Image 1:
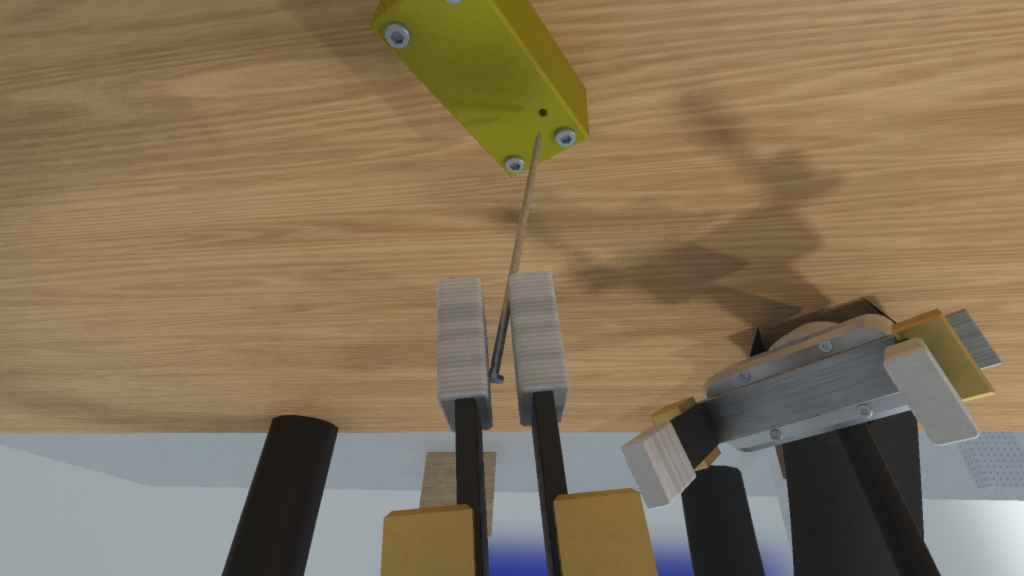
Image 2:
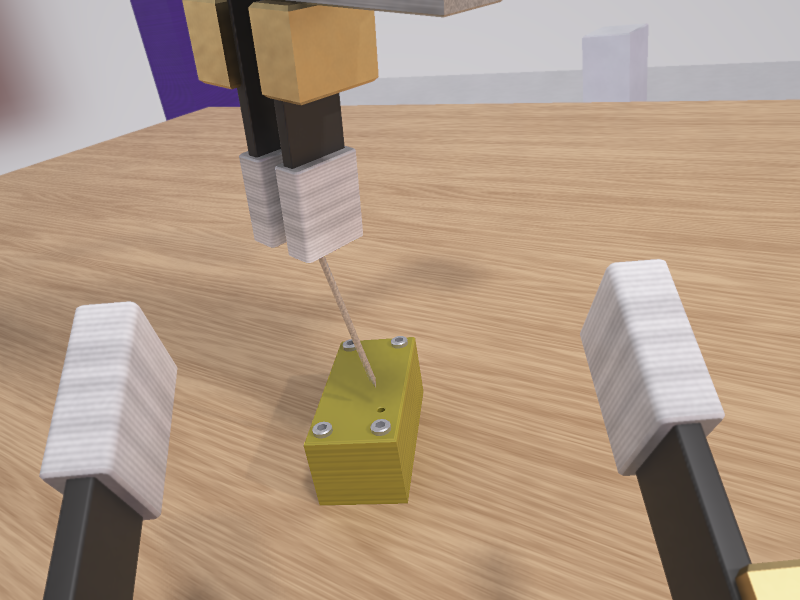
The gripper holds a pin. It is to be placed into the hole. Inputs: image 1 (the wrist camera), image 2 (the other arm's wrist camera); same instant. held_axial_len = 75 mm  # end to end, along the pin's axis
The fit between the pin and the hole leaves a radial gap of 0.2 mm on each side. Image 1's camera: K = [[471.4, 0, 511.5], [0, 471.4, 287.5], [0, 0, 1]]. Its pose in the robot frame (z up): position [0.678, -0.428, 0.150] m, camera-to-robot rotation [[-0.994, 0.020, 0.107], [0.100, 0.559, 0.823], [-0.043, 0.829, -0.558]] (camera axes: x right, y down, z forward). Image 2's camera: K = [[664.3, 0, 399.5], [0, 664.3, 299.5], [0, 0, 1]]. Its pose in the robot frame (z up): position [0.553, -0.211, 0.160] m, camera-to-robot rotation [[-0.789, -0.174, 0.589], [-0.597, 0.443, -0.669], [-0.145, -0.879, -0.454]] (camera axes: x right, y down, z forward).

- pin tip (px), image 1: (540, 131)
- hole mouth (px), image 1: (542, 113)
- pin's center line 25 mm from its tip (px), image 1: (527, 200)
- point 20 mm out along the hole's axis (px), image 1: (542, 158)
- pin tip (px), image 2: (375, 387)
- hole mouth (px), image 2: (381, 409)
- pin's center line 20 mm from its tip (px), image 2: (355, 338)
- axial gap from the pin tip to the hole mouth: 8.7 mm
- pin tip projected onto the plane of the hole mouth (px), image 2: (379, 408)
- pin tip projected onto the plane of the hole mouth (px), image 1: (540, 112)

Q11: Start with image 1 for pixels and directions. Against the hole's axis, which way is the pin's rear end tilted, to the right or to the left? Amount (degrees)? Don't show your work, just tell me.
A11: 7° left

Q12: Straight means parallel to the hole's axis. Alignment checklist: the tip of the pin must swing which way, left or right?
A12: left

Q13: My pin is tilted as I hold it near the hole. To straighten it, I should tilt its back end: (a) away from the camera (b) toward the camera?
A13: b

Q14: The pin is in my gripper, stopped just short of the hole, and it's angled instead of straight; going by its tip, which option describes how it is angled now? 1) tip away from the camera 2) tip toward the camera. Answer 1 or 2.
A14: 2
